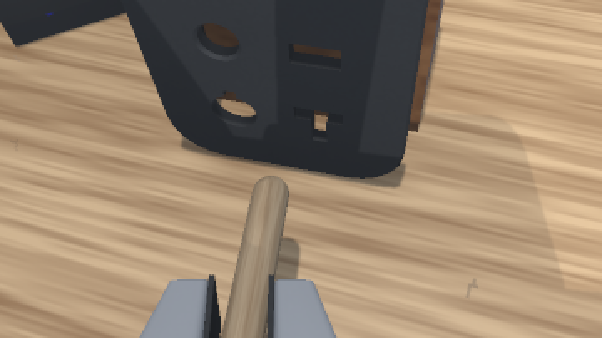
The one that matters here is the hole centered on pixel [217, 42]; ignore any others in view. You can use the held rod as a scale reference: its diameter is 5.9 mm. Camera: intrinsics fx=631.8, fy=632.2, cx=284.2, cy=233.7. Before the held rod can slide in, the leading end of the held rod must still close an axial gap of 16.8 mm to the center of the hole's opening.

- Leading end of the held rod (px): (273, 180)
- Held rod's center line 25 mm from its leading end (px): (246, 318)
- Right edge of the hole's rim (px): (237, 50)
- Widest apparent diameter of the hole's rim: 45 px
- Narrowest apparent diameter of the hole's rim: 28 px
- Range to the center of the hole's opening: 10.8 cm
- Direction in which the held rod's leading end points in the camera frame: [0.14, -0.82, 0.55]
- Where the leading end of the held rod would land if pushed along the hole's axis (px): (299, 99)
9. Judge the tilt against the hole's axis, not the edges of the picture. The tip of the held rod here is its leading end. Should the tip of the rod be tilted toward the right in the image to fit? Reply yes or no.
yes
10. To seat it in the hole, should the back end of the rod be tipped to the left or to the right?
left
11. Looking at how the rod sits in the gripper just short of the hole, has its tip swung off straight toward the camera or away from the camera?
Its tip has swung 9° away from the camera.
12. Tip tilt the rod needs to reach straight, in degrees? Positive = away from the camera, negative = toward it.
-9°
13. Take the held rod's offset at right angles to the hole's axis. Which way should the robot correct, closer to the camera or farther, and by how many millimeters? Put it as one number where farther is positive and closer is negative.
-6 mm
